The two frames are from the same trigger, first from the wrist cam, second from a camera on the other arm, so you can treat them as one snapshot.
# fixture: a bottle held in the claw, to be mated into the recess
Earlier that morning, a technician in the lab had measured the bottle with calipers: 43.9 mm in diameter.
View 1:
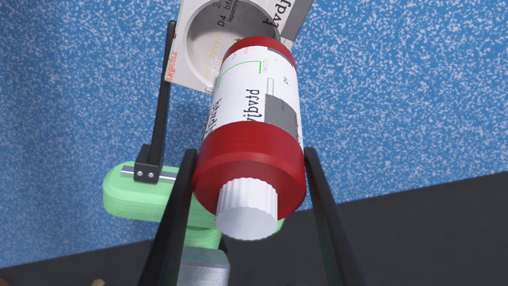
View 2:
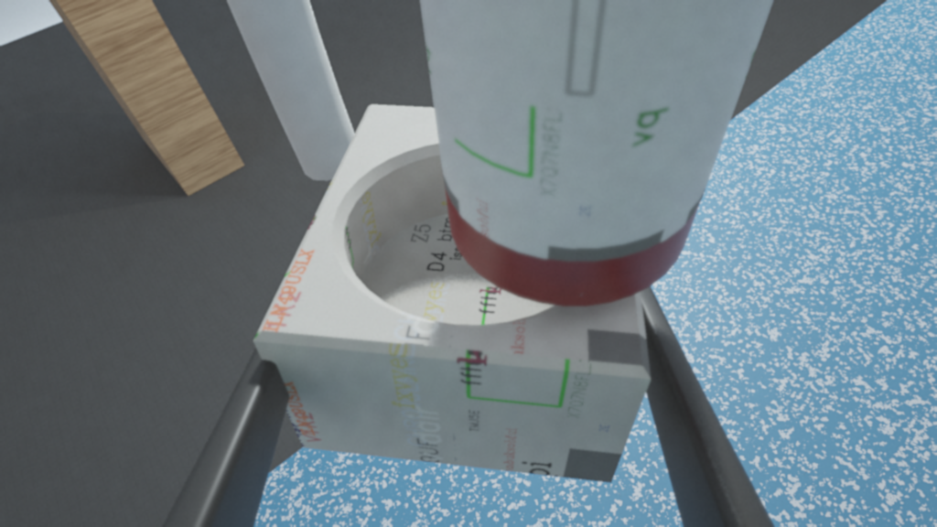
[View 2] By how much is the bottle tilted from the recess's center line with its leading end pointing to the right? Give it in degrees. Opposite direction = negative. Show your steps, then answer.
Leading end at (564, 217)
30 mm back along its center line: (579, 77)
If it were straight, that would be at (585, 67)
The difference has a component of 7.4 px to the left
At about 6.72 px/mm, that's 7.4 / 6.72 = 1.1 mm
Its tail end leans asin(1.1 / 30) = 2° that way, so its leading end points to the right
=> 2
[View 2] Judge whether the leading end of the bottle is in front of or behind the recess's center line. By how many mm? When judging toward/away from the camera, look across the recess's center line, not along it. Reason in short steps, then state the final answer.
View 2: leading end at (564, 217), recess at (473, 216)
View 1: leading end at (258, 70), recess at (232, 49)
Let g be the gap along the axis, d the offset away from view 2's camera, and s the offset to the right in view 2
s ≈ 18.0 mm
In view 2 it looks -0.4 mm out along the axis: 0.76 g + 0.64 d - 0.07 s = -0.4
In view 1 it looks 9.7 mm out along the axis: 0.38 g - 0.91 d + 0.19 s = 9.7
Solving: g = 5.1 mm, d = -4.8 mm
=> in front, 4.8 mm
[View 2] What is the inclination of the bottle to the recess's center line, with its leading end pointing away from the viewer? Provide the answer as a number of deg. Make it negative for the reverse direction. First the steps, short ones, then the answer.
Leading end at (564, 217)
30 mm back along its center line: (579, 77)
If it were straight, that would be at (585, 67)
The difference has a component of 9.9 px toward the viewer
At about 3.12 px/mm, that's 9.9 / 3.12 = 3.2 mm
Its tail end leans asin(3.2 / 30) = 6° that way, so its leading end points away from the viewer
=> 6
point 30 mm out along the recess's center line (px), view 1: (229, 72)
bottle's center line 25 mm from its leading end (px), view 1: (256, 94)
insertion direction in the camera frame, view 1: [-0.02, -0.63, 0.78]
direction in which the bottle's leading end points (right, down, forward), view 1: [0.05, -0.69, 0.72]
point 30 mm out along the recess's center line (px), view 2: (471, 79)
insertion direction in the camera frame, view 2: [0.02, 0.71, 0.71]
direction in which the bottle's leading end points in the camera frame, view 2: [0.06, 0.63, 0.77]
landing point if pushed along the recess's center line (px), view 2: (562, 237)
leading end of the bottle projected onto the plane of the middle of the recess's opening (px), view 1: (258, 66)
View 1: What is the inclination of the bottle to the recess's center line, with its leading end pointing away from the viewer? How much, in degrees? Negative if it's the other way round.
-5
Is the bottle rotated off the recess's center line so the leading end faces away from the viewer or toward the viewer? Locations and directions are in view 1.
toward
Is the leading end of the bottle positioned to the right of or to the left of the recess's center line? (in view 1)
right
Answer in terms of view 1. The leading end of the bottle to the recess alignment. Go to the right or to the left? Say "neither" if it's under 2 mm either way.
left
